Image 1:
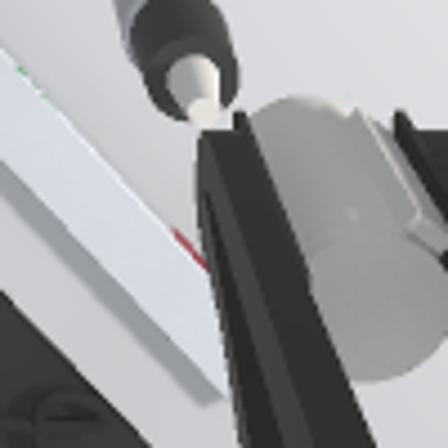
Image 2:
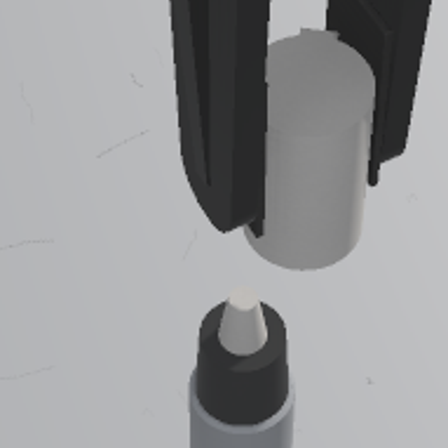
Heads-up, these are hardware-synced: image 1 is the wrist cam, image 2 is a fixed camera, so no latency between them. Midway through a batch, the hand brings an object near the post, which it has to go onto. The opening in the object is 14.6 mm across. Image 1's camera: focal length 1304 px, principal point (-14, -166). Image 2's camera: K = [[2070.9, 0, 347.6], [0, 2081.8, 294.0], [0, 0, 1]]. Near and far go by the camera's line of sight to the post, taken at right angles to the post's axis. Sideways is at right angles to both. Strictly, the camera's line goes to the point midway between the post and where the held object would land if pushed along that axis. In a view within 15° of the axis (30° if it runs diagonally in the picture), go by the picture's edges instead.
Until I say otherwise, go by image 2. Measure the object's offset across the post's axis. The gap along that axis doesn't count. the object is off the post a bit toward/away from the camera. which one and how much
away, 5.0 mm
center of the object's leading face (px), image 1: (299, 158)
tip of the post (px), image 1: (204, 112)
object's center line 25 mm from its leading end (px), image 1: (356, 284)
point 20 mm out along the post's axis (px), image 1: (232, 196)
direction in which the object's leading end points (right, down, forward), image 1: [0.00, -0.27, 0.96]
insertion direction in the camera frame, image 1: [0.00, -0.27, 0.96]
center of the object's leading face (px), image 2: (302, 222)
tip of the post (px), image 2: (243, 298)
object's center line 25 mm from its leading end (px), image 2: (308, 106)
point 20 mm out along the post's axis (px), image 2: (244, 213)
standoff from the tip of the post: 0.0117 m
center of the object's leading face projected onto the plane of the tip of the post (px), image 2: (299, 270)
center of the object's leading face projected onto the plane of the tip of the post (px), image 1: (277, 111)
